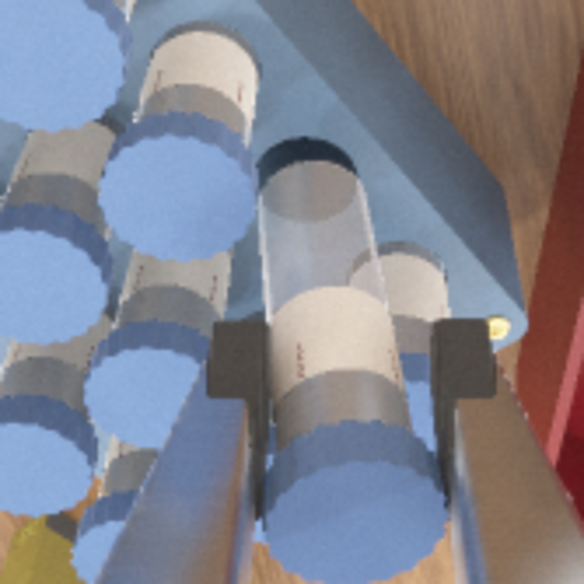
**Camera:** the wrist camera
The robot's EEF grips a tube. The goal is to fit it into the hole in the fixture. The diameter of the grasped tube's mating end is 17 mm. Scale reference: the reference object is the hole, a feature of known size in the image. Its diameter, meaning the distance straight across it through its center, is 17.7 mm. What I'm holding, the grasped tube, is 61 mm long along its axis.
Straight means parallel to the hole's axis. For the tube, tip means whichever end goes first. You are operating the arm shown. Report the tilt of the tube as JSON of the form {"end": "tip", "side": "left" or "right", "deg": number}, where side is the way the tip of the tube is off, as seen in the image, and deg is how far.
{"end": "tip", "side": "left", "deg": 7}

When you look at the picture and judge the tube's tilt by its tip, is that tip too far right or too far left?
The tip is too far left.

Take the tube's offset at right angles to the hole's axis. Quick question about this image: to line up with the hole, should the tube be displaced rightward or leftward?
It should be displaced leftward.

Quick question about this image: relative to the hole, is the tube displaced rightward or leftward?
It's displaced rightward.

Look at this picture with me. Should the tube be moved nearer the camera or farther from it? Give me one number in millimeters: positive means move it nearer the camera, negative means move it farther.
-4.3 mm

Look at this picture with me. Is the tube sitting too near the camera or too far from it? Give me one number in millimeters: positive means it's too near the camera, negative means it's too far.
+4.3 mm
